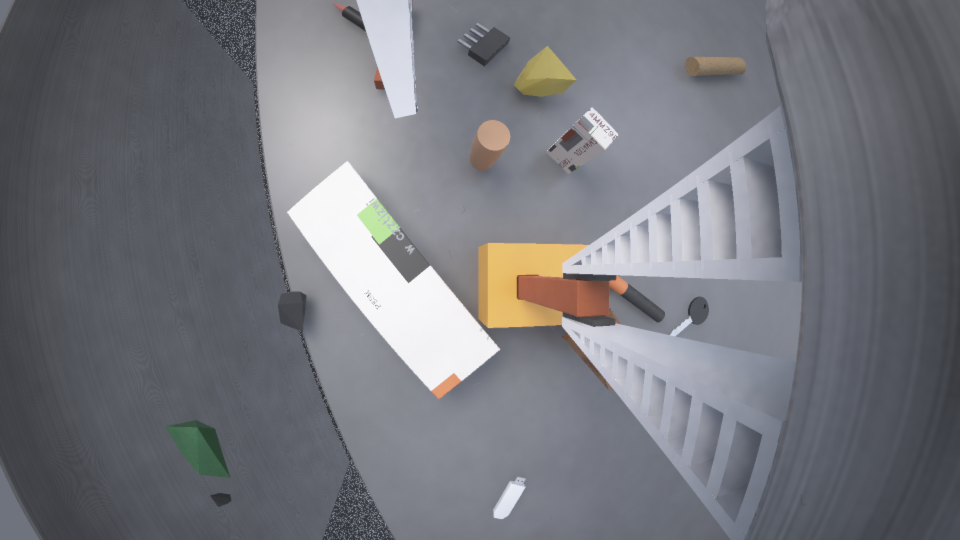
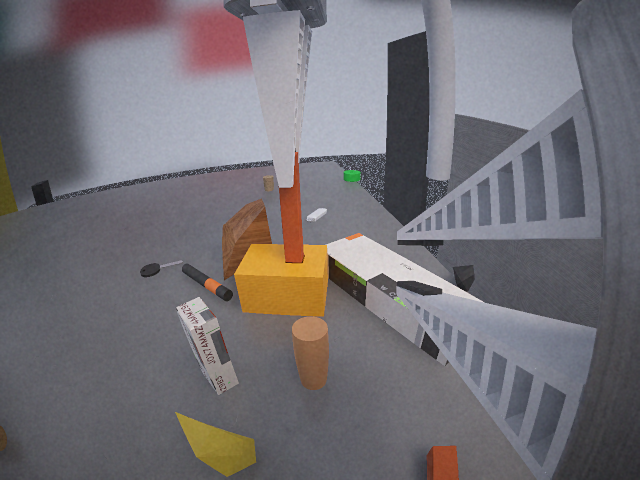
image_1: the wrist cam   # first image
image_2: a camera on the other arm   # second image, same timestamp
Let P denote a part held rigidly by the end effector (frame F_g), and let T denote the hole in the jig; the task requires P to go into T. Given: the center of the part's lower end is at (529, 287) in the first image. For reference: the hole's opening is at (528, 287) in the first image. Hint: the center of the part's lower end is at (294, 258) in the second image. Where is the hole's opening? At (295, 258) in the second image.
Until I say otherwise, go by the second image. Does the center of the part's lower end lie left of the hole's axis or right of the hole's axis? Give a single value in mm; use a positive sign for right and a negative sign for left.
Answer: -0.3
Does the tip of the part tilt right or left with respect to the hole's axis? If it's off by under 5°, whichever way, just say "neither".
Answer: neither
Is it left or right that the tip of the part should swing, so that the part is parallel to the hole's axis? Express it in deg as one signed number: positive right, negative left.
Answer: 0
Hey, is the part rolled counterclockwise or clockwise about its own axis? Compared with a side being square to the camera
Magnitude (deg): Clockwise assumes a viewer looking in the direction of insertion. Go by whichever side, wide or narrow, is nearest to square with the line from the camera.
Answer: Unclear from this view: probably between 24° clockwise and 4° counterclockwise. I'd look again from closer, or from another side.
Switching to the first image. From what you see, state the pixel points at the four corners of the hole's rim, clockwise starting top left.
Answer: (517, 275), (539, 275), (539, 298), (517, 299)
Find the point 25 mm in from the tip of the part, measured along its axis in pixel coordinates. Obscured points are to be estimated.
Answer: (542, 289)
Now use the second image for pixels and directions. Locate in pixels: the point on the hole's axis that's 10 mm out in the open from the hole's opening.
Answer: (294, 247)
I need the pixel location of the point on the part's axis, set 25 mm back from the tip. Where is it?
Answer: (292, 230)
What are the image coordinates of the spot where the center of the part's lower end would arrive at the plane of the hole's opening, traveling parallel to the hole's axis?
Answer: (294, 258)
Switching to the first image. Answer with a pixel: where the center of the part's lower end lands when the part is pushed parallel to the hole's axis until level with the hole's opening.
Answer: (529, 287)
